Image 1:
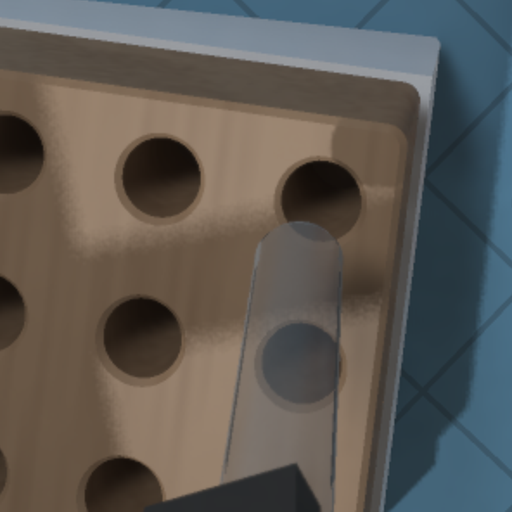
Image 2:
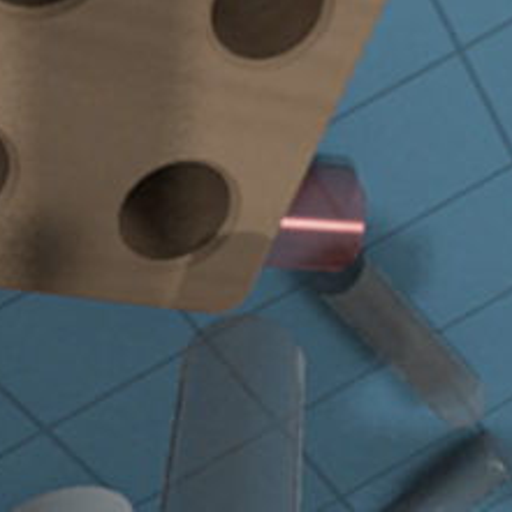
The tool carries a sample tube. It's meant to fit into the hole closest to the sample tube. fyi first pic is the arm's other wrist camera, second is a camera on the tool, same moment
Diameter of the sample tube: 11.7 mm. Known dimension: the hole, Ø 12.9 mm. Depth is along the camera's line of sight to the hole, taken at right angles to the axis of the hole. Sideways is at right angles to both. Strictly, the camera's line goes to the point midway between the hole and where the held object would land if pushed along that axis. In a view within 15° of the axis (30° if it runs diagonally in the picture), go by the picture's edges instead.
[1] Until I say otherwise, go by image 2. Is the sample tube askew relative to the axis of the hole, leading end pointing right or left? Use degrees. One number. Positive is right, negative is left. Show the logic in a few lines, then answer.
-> Leading end at (243, 358)
10 mm back along its center line: (236, 437)
If it were straight, that would be at (278, 432)
The difference has a component of 40.5 px left
At about 11.56 px/mm, that's 40.5 / 11.56 = 3.5 mm
Its tail end leans asin(3.5 / 10) = 20° that way, so its leading end points right
Answer: 20
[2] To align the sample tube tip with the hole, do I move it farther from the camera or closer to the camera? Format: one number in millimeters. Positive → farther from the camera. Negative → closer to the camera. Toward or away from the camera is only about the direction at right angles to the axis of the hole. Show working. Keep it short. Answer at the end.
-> Image 2: leading end at (243, 358), hole at (177, 216)
Image 1: leading end at (299, 253), hole at (320, 203)
Let g be the gap along the axis, d the offset away from image 2's camera, and s the offset to the right in image 2
s ≈ 0.0 mm
In image 2 it looks 14.9 mm out along the axis: 0.63 g + 0.78 d = 14.9
In image 1 it looks 6.9 mm out along the axis: 0.35 g - 0.83 d - 0.43 s = 6.9
Solving: g = 22.3 mm, d = 1.1 mm
Answer: -1.1
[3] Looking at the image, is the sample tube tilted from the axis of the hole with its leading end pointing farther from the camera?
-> Yes
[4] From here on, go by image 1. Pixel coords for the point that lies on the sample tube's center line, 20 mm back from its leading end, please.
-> (287, 377)
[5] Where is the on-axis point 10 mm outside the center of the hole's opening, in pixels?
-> (309, 225)
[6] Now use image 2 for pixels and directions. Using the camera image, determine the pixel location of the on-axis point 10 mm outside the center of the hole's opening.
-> (203, 271)
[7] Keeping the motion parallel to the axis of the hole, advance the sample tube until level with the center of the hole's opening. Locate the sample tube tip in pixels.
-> (181, 223)
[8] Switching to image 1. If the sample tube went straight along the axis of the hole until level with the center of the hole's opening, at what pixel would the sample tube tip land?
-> (326, 199)
